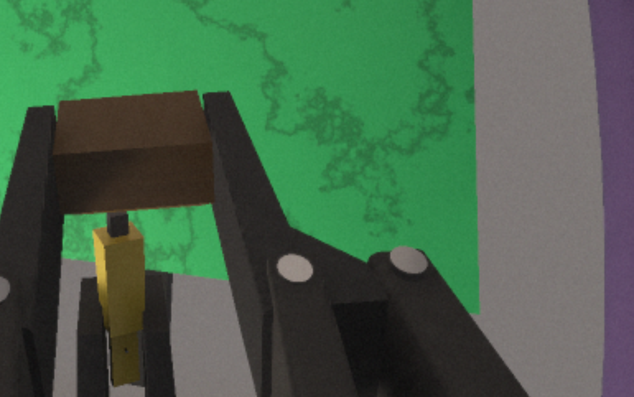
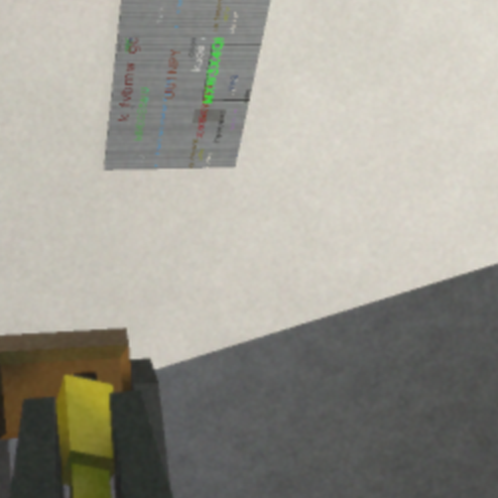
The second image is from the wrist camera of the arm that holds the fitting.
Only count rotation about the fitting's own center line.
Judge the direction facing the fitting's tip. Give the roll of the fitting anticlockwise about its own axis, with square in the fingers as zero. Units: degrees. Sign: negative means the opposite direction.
19

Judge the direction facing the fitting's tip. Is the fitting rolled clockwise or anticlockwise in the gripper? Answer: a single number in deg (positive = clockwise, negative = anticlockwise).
-19

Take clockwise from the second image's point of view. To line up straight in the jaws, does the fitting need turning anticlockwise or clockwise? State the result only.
Anticlockwise

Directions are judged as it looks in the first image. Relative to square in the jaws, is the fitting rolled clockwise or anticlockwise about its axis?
Anticlockwise
